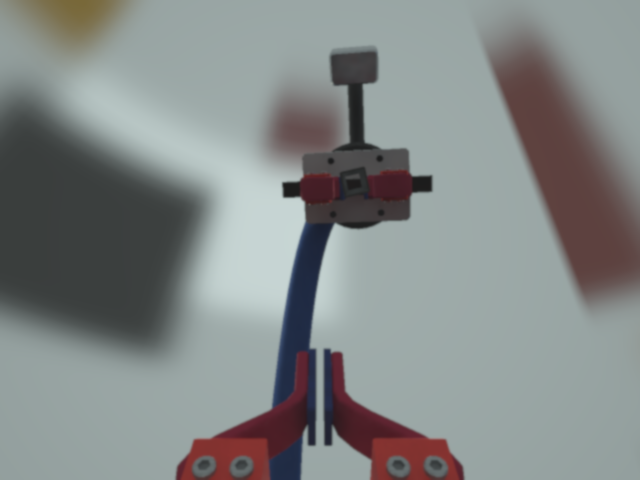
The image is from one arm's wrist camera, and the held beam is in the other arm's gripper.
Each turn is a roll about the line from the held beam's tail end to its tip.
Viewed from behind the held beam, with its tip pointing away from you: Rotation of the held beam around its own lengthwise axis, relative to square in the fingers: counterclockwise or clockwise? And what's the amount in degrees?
10.6° clockwise
